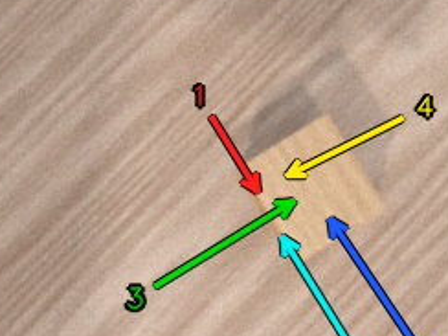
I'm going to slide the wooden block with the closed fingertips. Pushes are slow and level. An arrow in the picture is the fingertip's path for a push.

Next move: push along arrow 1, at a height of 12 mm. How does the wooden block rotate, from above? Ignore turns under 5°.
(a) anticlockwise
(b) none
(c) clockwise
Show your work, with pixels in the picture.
The push goes from [212, 117] to [257, 190].
In the picture, it goes mostly down.
The center of mass is at [309, 192].
The push's line passes left of the center of mass.
Pushing down, left of the center of mass, turns it counterclockwise.
Answer: a
